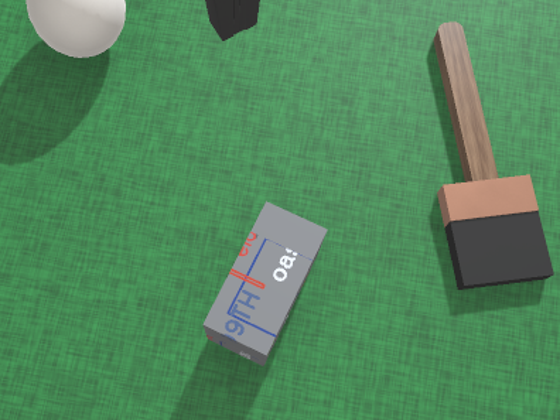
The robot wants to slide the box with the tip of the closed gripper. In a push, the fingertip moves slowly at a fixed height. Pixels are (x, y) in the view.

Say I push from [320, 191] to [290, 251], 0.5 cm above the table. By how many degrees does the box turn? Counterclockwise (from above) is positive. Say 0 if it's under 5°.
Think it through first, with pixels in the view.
In the view, it goes mostly down.
The center of mass is at [264, 287]. Projected to the push's height, it's at [263, 294].
The push's line passes through the center of mass.
Pushing down, through the center of mass, slides it with almost no turn.
Answer: 0
